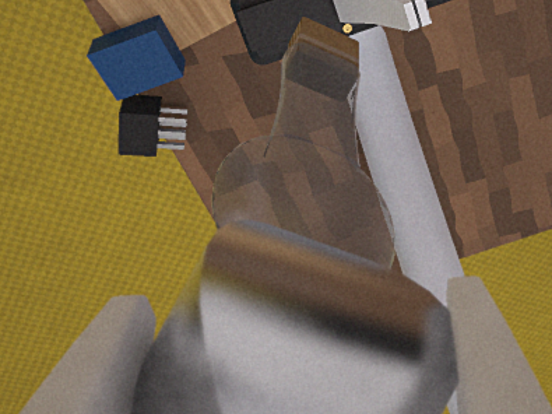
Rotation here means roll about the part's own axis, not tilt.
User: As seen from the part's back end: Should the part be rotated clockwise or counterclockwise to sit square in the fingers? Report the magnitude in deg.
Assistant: 31 deg counterclockwise

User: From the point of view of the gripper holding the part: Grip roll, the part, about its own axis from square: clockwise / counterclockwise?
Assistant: Clockwise

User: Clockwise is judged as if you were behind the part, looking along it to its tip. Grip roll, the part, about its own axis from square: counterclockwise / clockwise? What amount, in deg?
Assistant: 31 deg clockwise

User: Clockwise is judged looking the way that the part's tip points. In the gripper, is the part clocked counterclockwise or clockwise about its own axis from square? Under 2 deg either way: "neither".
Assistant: Clockwise
